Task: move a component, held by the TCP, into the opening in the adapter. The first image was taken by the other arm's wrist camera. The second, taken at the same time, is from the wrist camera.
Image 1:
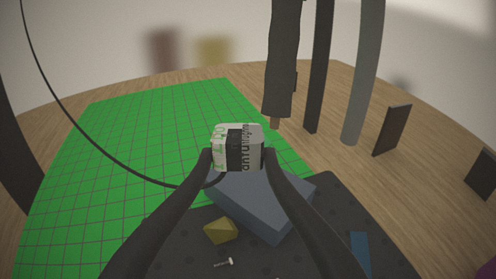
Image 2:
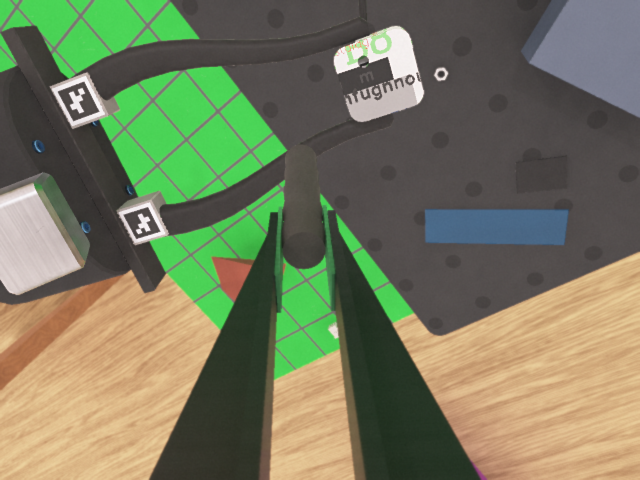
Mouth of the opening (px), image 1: x=224, y=135
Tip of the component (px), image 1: x=273, y=128
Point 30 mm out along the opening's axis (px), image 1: x=222, y=77
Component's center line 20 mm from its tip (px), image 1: x=280, y=72
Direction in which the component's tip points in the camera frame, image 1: [-0.09, 0.94, 0.32]
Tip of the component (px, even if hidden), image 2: x=300, y=154
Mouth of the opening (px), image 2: x=363, y=61
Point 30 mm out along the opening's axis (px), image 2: x=361, y=74
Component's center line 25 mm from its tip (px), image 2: x=301, y=182
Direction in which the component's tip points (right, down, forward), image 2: [-0.05, -0.48, 0.88]
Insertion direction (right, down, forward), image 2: [0.09, -0.44, 0.90]
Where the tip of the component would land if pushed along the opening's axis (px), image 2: x=306, y=142
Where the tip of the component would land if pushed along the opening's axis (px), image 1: x=271, y=165

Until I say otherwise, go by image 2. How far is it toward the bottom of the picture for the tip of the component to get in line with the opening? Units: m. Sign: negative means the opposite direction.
-0.0292

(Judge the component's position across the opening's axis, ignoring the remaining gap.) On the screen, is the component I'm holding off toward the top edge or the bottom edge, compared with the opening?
bottom

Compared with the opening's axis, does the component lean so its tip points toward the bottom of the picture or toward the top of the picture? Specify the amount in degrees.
Up, 3°

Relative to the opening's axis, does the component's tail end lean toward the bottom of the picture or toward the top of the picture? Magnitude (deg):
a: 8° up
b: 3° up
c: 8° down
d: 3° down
d

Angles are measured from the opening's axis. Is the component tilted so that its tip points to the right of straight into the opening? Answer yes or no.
no

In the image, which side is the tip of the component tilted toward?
Left

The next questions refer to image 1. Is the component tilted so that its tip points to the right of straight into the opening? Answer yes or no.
no
